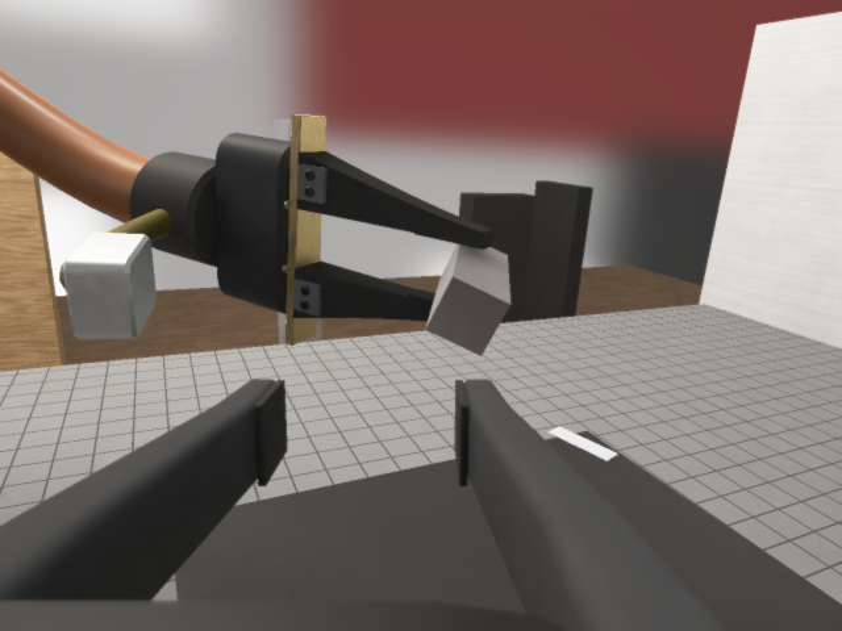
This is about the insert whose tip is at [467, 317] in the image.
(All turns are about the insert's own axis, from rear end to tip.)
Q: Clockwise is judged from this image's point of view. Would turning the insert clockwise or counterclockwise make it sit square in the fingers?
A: counterclockwise

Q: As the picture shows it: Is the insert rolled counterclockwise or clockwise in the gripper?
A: clockwise
